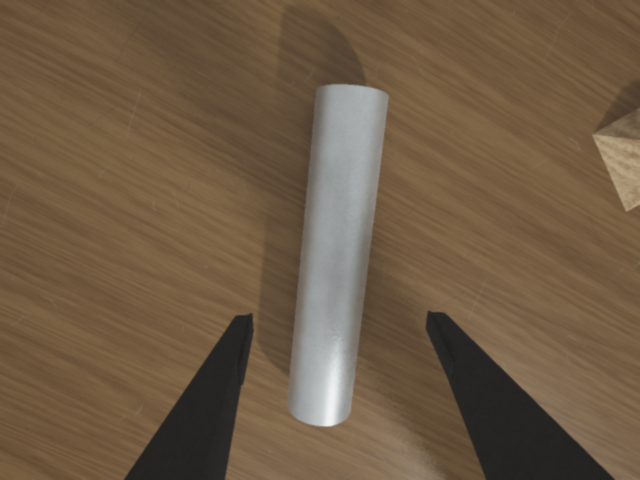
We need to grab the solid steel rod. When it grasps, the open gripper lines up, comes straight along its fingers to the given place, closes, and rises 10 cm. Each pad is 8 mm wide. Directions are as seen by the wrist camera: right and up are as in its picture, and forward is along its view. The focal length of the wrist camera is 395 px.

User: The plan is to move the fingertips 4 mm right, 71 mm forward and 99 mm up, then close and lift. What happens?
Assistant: It slips out of the fingers as they lift.

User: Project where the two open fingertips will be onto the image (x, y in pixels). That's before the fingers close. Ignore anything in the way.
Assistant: [285, 101] and [398, 102]

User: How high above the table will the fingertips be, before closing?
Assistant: 35 mm

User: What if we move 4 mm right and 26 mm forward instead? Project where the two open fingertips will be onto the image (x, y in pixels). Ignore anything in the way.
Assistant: [274, 308] and [419, 306]

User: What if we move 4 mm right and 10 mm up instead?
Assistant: [265, 292] and [438, 290]

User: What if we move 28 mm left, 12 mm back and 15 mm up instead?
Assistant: [156, 281] and [348, 279]

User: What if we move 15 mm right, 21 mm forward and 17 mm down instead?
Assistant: [301, 354] and [450, 351]
